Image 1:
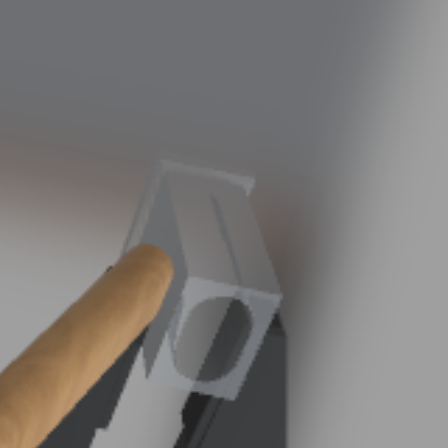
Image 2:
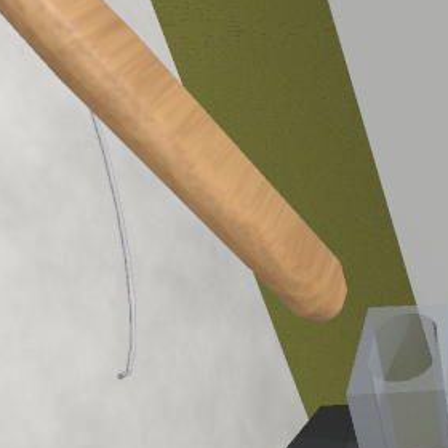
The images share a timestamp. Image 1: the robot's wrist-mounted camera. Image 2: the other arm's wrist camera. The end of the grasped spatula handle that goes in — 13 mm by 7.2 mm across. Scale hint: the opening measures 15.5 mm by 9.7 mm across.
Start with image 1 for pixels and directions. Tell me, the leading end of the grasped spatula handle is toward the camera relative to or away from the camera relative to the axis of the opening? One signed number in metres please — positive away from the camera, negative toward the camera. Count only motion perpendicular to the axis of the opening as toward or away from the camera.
-0.0142

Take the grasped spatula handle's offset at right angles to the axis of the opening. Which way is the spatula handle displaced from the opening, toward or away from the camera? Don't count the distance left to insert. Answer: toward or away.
toward

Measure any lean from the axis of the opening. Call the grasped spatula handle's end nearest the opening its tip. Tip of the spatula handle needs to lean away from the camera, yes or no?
No

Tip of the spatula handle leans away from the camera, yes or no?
Yes

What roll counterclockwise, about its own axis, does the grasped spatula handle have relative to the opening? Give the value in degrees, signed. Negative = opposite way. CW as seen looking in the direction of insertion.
-1

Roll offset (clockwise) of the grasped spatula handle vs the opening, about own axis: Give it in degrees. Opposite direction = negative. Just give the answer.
1

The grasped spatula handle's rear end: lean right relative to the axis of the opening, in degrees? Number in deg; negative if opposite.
-25
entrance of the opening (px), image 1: (212, 340)
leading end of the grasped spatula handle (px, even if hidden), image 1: (152, 273)
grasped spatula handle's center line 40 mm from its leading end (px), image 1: (23, 405)
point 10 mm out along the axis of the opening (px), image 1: (221, 379)
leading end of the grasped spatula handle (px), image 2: (334, 303)
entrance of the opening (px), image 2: (403, 345)
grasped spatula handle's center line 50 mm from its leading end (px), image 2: (80, 35)
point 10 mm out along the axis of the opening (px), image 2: (394, 291)
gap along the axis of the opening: 0.0012 m
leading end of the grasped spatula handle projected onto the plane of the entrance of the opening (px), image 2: (335, 309)
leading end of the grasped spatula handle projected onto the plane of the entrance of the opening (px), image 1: (151, 268)

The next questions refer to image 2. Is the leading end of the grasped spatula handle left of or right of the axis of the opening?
left
